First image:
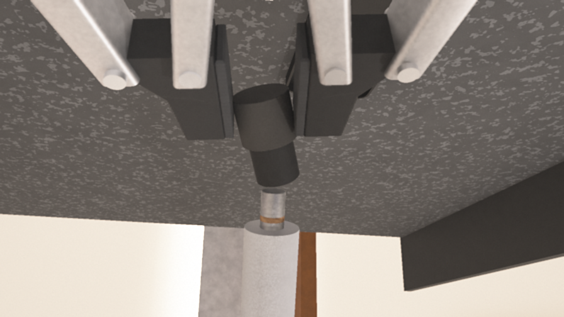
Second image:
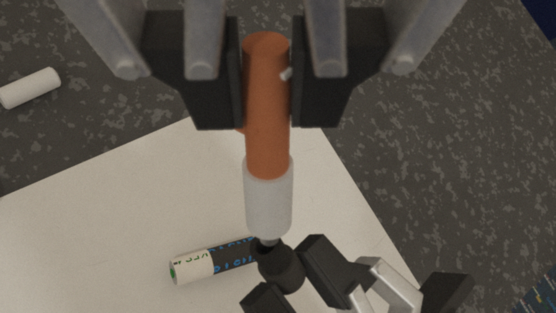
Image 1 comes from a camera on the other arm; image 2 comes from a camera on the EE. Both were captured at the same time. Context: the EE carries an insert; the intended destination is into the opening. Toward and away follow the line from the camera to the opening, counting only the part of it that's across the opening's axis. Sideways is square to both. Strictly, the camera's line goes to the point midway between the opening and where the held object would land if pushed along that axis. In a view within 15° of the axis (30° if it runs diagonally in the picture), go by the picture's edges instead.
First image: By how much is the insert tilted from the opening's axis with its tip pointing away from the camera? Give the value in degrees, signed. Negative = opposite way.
14
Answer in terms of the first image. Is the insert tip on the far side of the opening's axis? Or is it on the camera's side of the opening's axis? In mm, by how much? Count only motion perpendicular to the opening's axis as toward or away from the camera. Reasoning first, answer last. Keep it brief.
The first image: tip at [273, 191], opening at [278, 176]
The second image: tip at [269, 238], opening at [264, 244]
Let g be the gap along the axis, d the offset away from the first image's camera, and s the offset to the right in the first image
s ≈ -2.1 mm
In the first image it looks 3.6 mm out along the axis: 0.9 g - 0.44 d = 3.6
In the second image it looks 0.8 mm out along the axis: 0.63 g + 0.75 d - 0.18 s = 0.8
Solving: g = 3.0 mm, d = -2.0 mm
Answer: 2.0 mm to the camera's side
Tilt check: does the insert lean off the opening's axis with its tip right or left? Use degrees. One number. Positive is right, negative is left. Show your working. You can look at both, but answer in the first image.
Tip at [273, 191]
30 mm back along its center line: [268, 294]
If it were straight, that would be at [293, 278]
The difference has a component of 27.1 px left
At about 3.47 px/mm, that's 27.1 / 3.47 = 7.8 mm
Its tail end leans asin(7.8 / 30) = 15° that way, so its tip points right
Answer: 15
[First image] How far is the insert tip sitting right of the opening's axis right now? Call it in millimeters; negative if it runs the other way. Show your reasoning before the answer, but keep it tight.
Tip at [273, 191], opening at [278, 176]
Gap along the axis ≈ 3.1 mm
Pushed straight in, it lands at [271, 181]
Its miss has a component of 7.6 px left
Scale that way ≈ 3.7 px/mm
Offset = 7.6 / 3.7 = 2.1 mm
Answer: -2.1
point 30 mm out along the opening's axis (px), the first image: [297, 264]
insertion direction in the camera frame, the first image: [-0.19, -0.89, -0.41]
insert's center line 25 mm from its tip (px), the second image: [268, 191]
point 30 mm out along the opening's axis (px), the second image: [229, 194]
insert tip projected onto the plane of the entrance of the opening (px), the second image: [272, 243]
